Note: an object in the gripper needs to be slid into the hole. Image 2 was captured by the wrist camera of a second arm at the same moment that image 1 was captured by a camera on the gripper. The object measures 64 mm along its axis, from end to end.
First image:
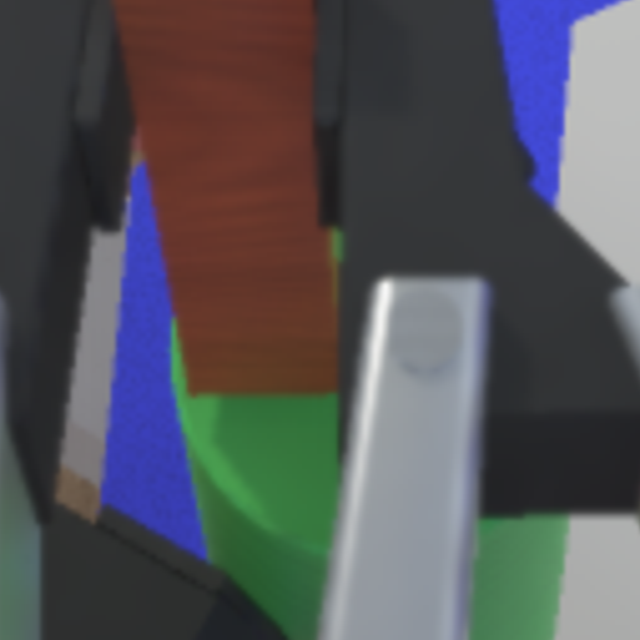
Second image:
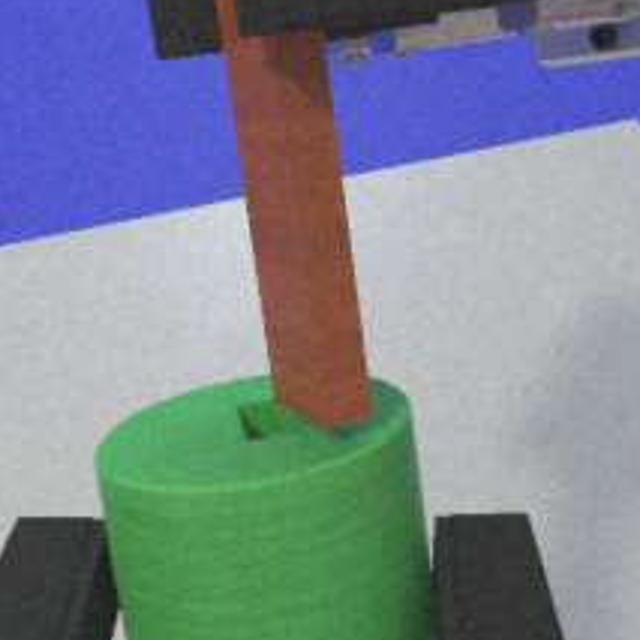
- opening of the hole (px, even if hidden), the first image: x=375, y=339
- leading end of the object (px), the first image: x=265, y=360
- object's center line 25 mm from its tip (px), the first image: x=248, y=216
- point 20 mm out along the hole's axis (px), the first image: x=371, y=227
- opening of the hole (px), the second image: x=267, y=417
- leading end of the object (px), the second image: x=322, y=408
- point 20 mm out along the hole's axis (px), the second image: x=244, y=263
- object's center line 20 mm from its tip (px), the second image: x=299, y=243
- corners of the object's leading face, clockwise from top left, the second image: x=274, y=402, x=317, y=389, x=373, y=414, x=327, y=429
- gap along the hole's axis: 2.7 mm
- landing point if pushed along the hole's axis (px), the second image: x=325, y=430
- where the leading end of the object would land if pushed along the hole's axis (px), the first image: x=267, y=374
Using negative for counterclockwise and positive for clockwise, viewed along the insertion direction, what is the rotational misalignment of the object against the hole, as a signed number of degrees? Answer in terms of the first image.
-17°
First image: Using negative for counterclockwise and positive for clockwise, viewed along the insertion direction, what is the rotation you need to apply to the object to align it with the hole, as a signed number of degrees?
+17°
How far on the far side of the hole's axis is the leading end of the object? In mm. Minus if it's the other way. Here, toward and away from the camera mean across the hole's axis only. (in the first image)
-1.9
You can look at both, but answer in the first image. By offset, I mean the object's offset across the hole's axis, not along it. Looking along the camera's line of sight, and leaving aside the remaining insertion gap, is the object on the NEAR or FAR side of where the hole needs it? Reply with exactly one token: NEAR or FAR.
NEAR
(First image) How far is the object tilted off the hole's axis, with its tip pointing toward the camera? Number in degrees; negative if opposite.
0
